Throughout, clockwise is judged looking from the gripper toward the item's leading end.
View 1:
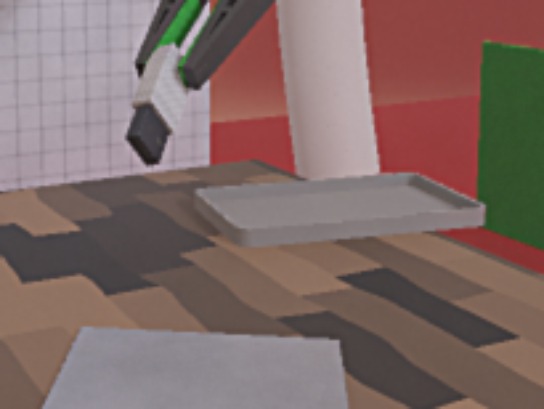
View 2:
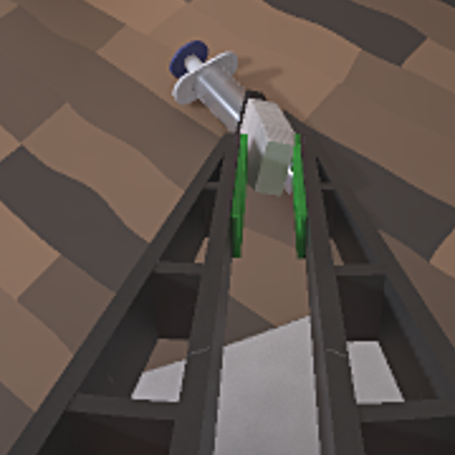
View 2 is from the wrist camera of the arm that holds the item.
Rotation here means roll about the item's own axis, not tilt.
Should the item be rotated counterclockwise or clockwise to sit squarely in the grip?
counterclockwise

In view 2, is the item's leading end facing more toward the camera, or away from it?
away
